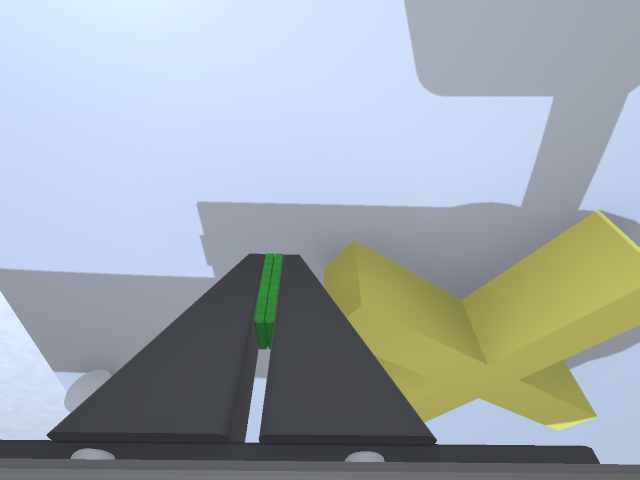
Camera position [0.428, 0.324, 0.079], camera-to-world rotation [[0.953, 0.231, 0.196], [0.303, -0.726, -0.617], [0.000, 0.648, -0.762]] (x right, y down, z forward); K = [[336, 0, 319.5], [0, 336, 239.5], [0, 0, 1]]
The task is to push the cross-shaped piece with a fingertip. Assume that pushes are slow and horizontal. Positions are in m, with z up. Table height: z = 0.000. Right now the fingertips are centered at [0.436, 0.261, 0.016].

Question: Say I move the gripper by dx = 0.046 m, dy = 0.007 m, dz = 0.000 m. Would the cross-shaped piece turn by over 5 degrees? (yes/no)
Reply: yes
